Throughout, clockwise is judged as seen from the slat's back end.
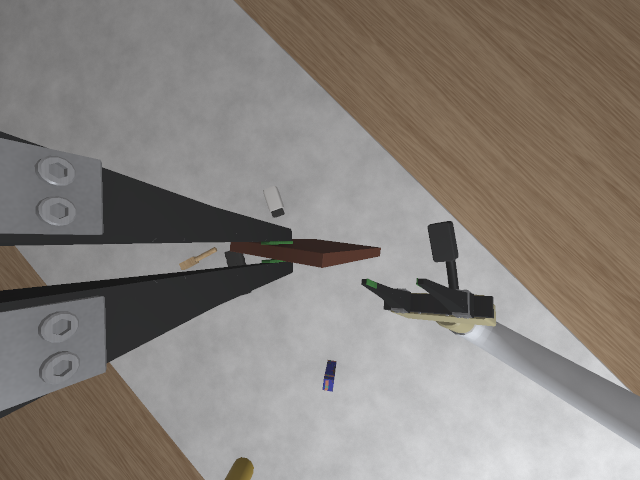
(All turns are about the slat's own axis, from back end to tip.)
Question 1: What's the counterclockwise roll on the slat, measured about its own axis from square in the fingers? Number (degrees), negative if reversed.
-9
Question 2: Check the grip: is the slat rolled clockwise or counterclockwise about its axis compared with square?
Clockwise
